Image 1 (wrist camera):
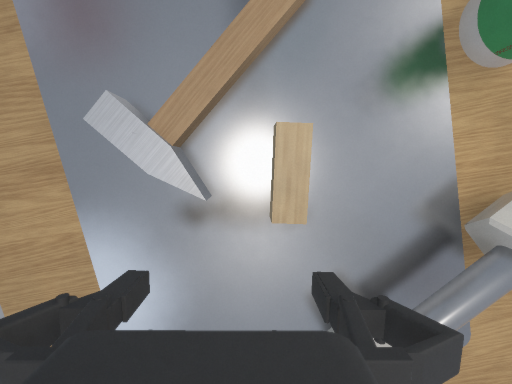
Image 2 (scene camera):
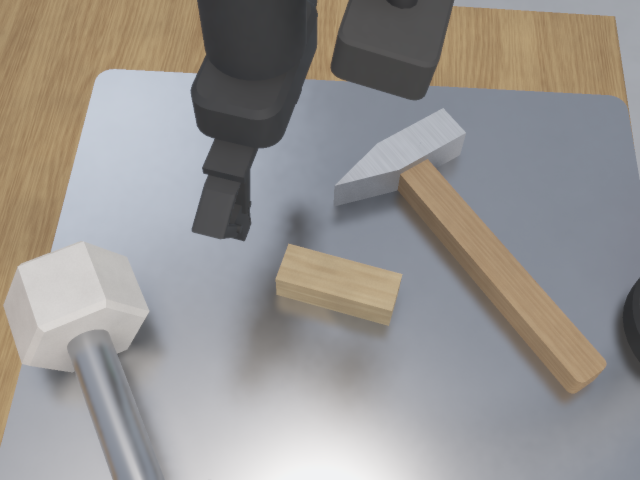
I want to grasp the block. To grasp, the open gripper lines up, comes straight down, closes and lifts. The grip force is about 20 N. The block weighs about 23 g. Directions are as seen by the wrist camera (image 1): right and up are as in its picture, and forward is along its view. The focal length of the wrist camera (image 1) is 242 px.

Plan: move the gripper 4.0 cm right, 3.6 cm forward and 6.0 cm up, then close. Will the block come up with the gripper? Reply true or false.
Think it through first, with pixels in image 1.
Open fingertips: [231, 175] and [357, 177]
Their height above the table: 2.4 cm
Way in: clear.
Between the pads: nothing. They close 0.3 cm short of it.
Answer: false

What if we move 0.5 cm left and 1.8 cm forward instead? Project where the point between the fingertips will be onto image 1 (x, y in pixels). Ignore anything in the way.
[225, 271]

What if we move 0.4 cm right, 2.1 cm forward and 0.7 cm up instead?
[241, 258]
